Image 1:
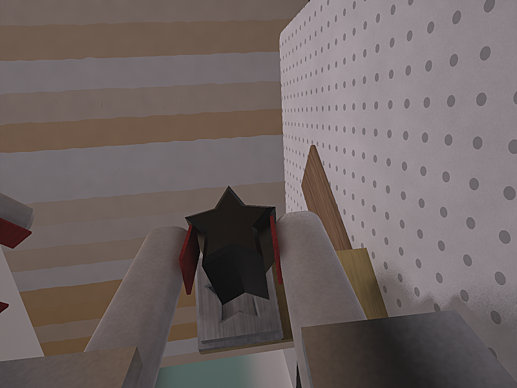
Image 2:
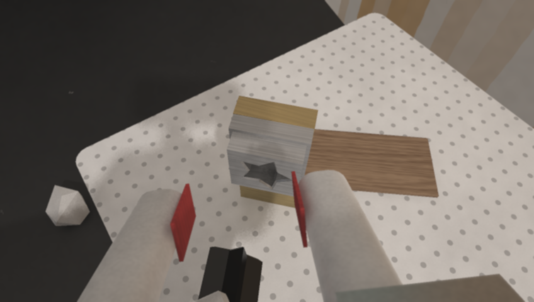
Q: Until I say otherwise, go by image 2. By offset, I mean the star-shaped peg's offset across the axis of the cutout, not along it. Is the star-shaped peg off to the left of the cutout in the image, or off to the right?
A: It's off to the left.
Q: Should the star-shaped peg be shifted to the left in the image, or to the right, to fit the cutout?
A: It should be shifted to the right.
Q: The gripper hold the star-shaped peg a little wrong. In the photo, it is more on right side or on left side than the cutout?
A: Left side
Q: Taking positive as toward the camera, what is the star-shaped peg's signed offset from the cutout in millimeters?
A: -2 mm
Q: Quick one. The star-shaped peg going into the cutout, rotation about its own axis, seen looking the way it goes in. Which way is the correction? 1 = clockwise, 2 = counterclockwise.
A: 2
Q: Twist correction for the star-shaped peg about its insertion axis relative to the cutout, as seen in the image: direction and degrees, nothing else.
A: counterclockwise 3°
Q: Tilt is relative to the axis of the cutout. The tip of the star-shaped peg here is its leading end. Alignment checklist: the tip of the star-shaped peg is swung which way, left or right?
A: left
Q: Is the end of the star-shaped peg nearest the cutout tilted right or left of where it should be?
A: left
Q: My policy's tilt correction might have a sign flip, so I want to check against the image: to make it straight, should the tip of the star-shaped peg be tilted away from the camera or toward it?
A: The tip should be tilted toward the camera.
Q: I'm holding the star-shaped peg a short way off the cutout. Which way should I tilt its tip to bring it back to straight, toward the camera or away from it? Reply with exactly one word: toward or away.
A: toward
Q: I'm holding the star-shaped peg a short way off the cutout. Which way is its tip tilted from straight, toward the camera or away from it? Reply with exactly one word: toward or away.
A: away
